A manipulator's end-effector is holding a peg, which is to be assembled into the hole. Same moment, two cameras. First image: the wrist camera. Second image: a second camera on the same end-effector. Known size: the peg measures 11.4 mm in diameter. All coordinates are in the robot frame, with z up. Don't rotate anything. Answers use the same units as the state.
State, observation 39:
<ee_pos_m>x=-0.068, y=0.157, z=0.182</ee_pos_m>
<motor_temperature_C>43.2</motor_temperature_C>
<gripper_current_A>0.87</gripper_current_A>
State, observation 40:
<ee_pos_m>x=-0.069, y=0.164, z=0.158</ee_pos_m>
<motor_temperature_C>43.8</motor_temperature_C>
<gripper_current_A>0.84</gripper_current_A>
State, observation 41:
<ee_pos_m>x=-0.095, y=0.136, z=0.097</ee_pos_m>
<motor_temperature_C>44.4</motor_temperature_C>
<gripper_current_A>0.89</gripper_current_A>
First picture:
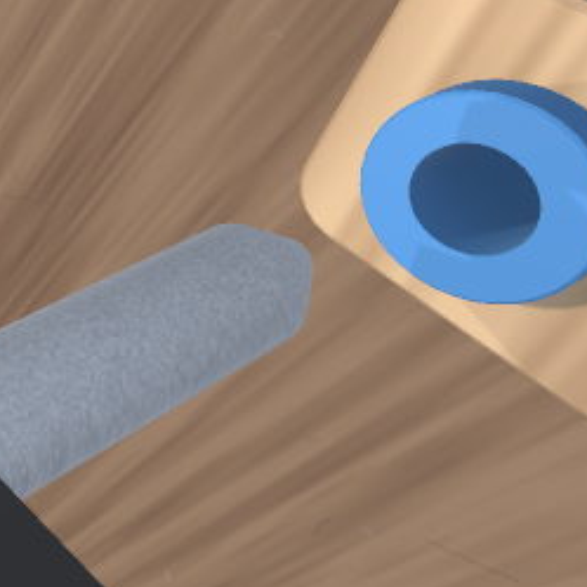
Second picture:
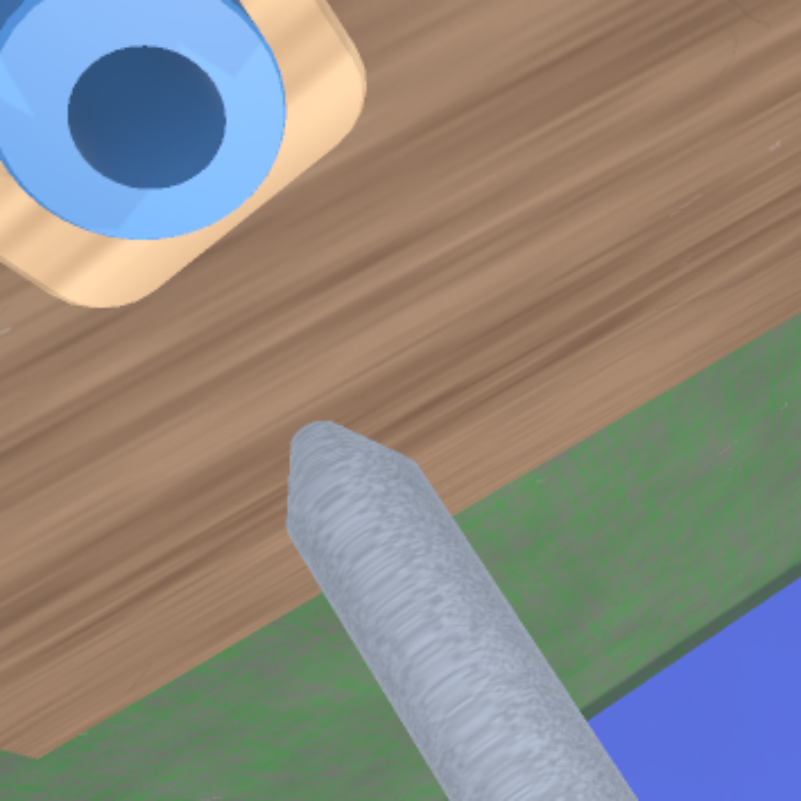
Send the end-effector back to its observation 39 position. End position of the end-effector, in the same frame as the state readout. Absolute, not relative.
x=-0.068, y=0.157, z=0.182
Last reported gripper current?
0.89 A
